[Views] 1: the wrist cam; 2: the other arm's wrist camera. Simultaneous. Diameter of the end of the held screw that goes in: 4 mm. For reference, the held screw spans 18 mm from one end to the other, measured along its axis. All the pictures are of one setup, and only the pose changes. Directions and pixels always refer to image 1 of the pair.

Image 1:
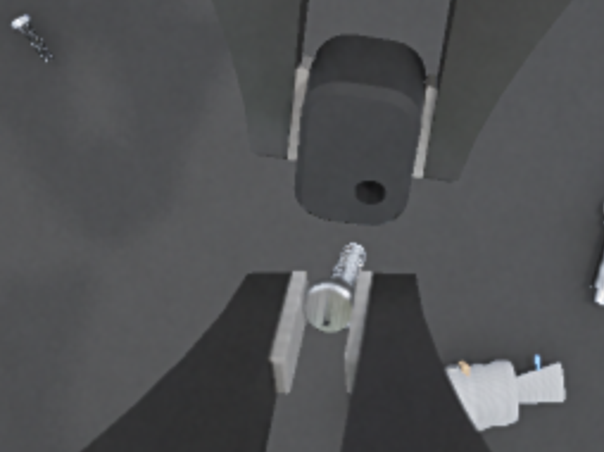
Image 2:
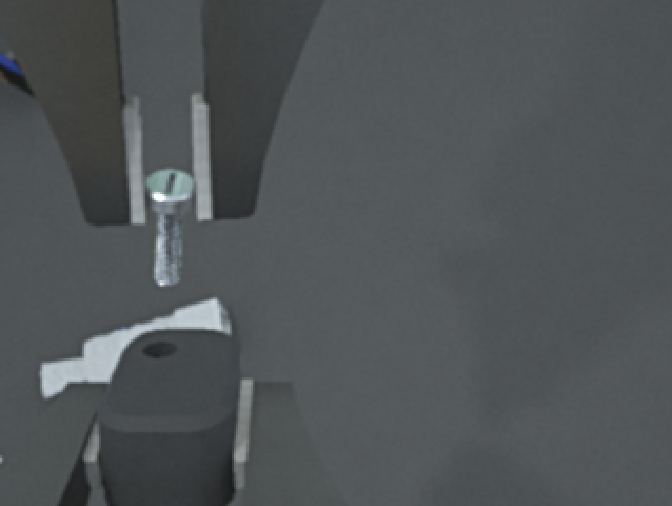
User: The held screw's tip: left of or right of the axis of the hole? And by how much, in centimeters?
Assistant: 0.12 cm left
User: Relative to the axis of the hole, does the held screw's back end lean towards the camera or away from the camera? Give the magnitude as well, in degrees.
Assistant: 19° towards
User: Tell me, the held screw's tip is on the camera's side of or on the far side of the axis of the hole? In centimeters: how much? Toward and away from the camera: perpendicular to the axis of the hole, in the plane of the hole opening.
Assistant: 0.39 cm to the far side
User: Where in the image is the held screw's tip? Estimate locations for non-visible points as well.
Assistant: [354, 254]

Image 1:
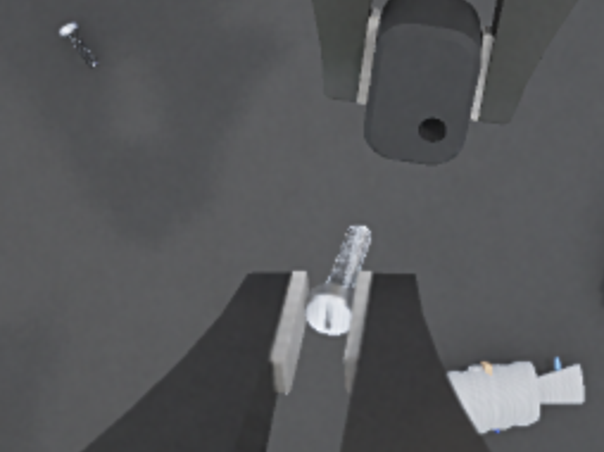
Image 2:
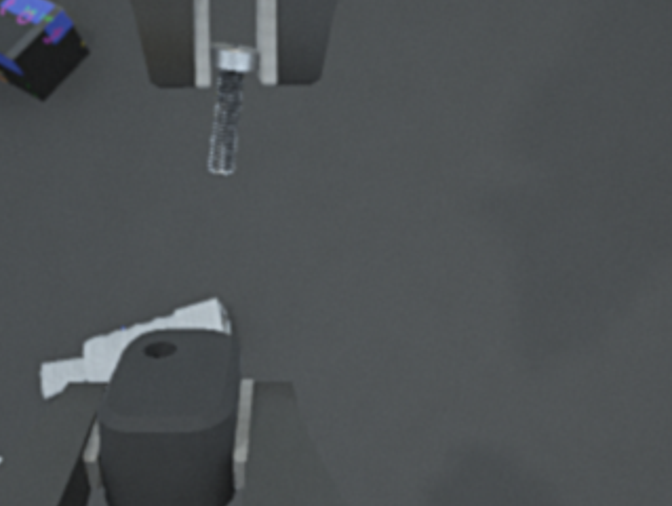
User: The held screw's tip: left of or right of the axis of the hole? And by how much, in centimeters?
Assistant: 1.06 cm left
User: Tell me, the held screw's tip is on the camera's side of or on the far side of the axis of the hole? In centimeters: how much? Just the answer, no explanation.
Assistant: 0.23 cm to the far side
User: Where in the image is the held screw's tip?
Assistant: [359, 234]
